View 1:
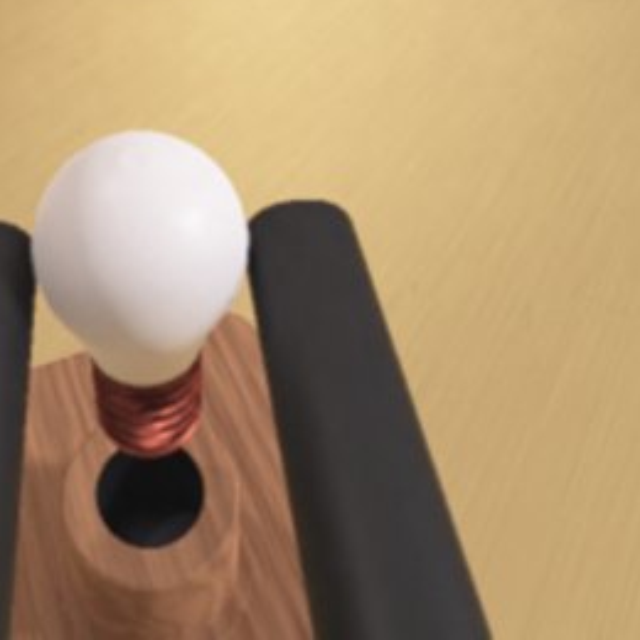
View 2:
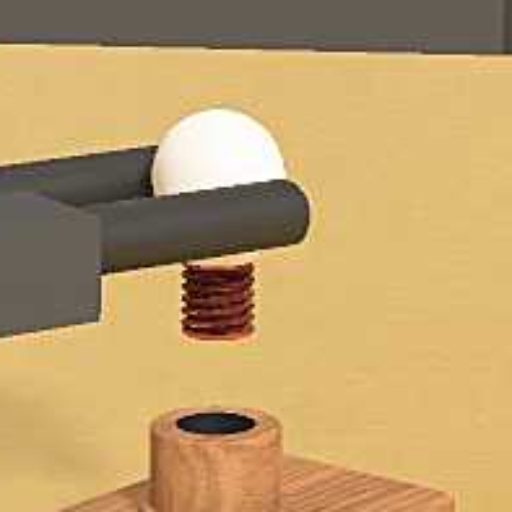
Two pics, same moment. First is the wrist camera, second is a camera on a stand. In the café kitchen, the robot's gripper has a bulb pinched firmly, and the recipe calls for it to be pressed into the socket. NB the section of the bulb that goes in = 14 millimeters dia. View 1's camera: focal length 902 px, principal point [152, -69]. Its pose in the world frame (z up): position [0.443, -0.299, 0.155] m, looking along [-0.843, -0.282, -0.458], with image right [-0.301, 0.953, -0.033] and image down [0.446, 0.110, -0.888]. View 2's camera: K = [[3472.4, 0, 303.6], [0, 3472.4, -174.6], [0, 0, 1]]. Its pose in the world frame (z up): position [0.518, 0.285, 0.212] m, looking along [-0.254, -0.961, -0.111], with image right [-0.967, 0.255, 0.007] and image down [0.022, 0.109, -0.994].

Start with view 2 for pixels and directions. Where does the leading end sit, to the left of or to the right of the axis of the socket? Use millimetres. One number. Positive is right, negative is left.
+0.3
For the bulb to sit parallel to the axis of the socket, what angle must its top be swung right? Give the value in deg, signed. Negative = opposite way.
0
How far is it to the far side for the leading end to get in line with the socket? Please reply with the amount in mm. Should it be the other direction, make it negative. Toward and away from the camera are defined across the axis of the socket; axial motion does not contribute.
+0.4
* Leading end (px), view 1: [149, 407]
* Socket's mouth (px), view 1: [150, 490]
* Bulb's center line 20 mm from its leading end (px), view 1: [143, 298]
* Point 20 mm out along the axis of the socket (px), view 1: [144, 395]
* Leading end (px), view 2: [217, 332]
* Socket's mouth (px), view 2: [215, 423]
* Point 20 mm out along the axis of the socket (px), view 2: [216, 318]
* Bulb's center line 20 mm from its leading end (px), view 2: [218, 226]
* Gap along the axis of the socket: 17.5 mm
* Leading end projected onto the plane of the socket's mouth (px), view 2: [217, 424]
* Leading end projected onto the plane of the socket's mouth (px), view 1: [153, 489]
